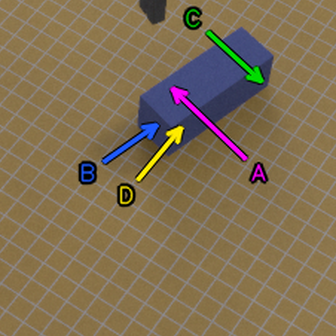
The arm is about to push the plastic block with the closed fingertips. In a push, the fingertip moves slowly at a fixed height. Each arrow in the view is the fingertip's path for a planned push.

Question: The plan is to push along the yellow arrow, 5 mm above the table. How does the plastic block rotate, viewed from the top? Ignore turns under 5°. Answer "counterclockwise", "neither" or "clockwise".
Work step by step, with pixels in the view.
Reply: The push goes from (138, 179) to (180, 128).
In the view, it goes mostly up.
The center of mass is at (205, 90). Projected to the push's height, it's at (203, 101).
The push's line passes through the center of mass.
Pushing up, through the center of mass, slides it with almost no turn.
Answer: neither
